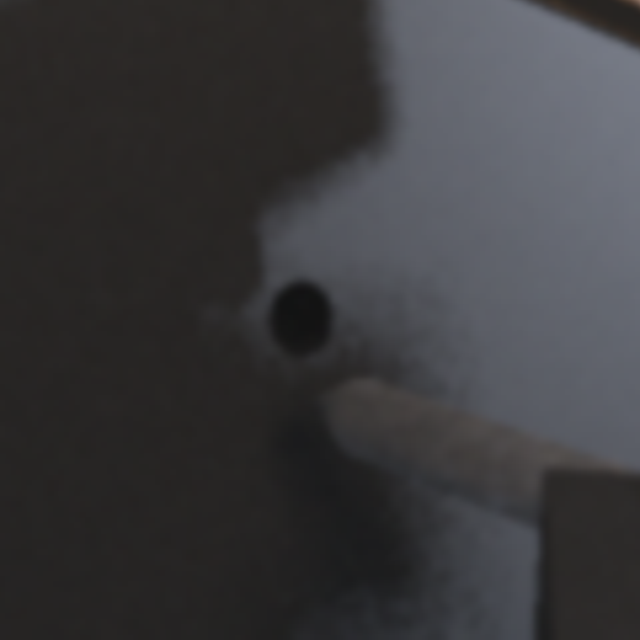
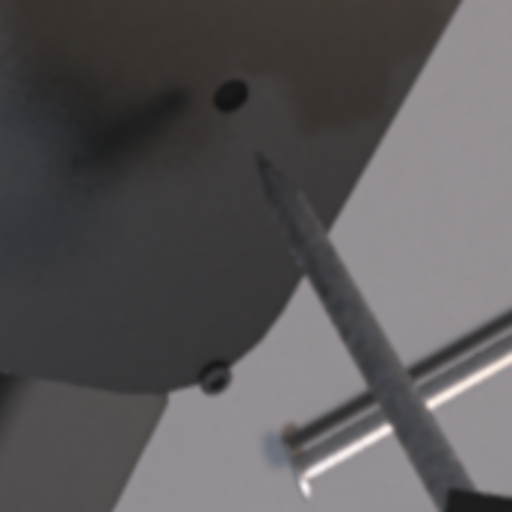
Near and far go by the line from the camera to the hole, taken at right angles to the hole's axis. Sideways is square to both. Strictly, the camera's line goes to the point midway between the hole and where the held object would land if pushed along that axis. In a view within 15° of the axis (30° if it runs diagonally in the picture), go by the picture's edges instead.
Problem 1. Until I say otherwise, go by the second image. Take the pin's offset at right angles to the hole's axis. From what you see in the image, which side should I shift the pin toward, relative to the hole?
The right
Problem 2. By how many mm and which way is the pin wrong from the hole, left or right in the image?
0.8 mm left
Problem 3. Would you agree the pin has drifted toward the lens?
Yes
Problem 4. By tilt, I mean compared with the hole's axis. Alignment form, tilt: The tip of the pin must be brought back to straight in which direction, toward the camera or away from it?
The tip must be brought back 21° away from the camera.
